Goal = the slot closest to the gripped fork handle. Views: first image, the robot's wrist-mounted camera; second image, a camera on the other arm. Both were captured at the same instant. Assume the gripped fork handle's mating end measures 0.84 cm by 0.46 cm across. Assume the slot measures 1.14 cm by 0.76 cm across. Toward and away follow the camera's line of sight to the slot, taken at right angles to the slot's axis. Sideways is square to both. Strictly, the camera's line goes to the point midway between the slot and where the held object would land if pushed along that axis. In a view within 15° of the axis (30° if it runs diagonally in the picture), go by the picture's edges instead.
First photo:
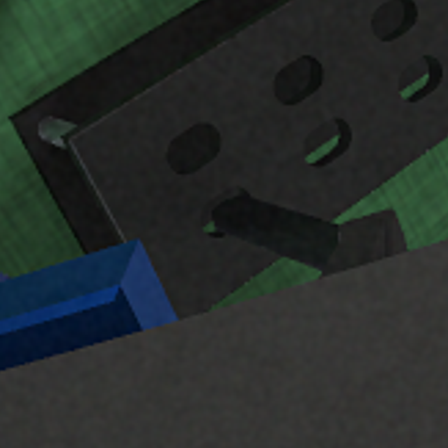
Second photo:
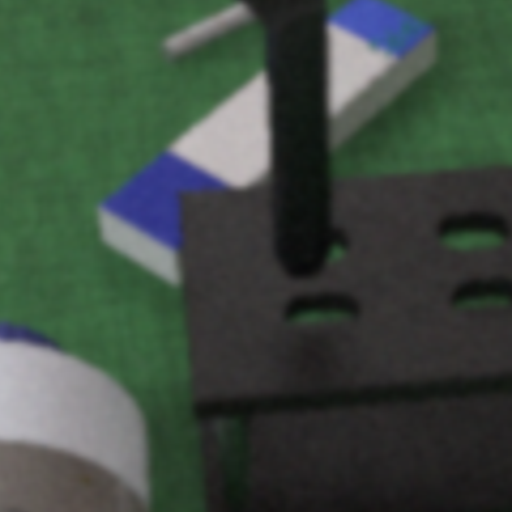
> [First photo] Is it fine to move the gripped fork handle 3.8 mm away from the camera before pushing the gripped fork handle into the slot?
Yes. It's already straight, so go ahead.

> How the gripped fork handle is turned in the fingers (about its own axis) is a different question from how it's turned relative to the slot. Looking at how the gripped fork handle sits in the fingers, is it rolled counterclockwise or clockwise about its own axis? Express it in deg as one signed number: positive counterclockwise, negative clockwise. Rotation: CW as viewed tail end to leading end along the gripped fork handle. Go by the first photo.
4.0

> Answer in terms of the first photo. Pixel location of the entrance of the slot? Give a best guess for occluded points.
(226, 211)

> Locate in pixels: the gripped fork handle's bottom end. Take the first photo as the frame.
(223, 210)

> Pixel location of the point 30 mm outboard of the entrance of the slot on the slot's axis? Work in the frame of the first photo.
(306, 242)

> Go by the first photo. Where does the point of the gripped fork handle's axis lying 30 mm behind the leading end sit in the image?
(303, 238)

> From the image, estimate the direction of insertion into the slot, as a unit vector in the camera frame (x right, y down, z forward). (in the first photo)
[-0.55, -0.10, 0.83]

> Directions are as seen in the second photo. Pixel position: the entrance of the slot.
(322, 312)

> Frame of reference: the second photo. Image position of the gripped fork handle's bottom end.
(303, 271)

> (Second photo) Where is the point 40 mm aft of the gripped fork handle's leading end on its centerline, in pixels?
(297, 60)

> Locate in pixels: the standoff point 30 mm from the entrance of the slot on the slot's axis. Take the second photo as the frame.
(319, 166)

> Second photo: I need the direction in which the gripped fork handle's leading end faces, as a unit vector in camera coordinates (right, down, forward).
[0.01, 0.69, 0.72]

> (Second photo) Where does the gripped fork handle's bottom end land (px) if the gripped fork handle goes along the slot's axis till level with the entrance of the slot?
(304, 297)

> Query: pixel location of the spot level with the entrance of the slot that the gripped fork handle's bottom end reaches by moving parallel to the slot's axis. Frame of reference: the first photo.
(209, 204)
